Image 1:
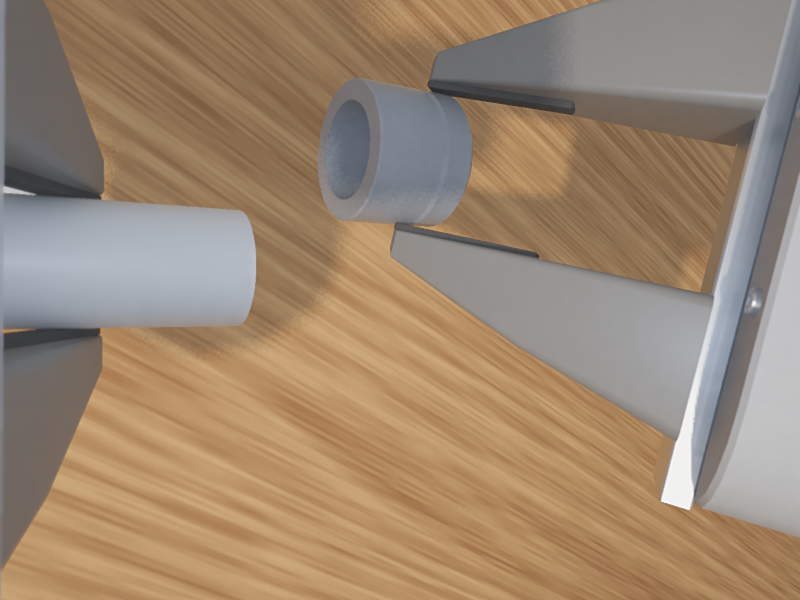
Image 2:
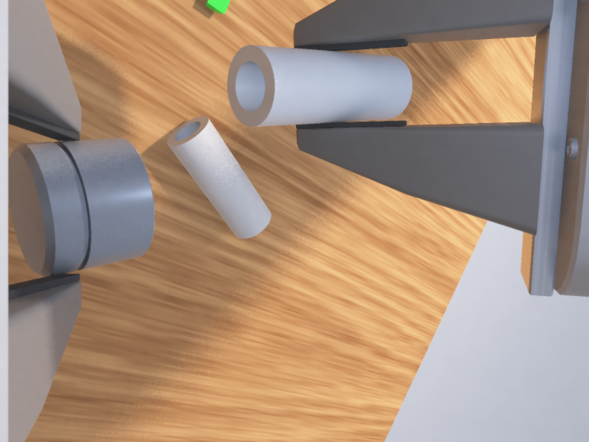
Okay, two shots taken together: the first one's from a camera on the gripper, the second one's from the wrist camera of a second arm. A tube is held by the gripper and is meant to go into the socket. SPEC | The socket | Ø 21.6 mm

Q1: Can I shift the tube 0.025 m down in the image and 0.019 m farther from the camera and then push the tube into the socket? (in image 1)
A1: Not yet. That move goes the wrong way. Shift the tube 0.025 m up in the image and 0.019 m farther from the camera. Then push it straight in.
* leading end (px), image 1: (236, 268)
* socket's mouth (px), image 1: (346, 150)
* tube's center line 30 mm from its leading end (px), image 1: (46, 262)
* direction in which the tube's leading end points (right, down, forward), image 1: [0.85, 0.00, 0.52]
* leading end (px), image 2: (249, 86)
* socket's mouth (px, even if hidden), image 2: (127, 198)
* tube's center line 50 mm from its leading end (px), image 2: (373, 87)
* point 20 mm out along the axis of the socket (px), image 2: (195, 188)
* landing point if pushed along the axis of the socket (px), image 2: (144, 85)
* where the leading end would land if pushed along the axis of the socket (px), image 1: (379, 272)
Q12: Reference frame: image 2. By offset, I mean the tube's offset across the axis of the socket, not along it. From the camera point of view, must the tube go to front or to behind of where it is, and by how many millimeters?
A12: To behind, 17 mm
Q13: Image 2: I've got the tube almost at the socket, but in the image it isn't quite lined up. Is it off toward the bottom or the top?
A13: top
